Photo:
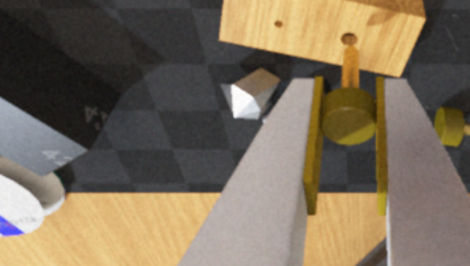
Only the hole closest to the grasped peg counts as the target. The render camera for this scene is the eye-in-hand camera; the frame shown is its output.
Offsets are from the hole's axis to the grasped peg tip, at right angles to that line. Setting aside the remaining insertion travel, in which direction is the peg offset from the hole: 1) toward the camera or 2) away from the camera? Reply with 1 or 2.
1
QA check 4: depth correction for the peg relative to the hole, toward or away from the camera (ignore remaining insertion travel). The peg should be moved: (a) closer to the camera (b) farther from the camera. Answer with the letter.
b
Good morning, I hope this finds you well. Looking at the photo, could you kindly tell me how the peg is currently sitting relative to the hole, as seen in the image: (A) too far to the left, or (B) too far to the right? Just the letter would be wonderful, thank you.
B
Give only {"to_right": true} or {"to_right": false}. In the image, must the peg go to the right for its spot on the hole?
{"to_right": false}
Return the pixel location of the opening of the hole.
(349, 39)
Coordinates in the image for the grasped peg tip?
(351, 46)
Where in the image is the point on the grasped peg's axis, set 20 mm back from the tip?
(350, 87)
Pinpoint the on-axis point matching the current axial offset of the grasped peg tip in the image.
(348, 51)
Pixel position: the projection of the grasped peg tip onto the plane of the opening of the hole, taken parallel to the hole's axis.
(351, 34)
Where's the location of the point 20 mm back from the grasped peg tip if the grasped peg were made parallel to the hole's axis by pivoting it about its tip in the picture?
(350, 87)
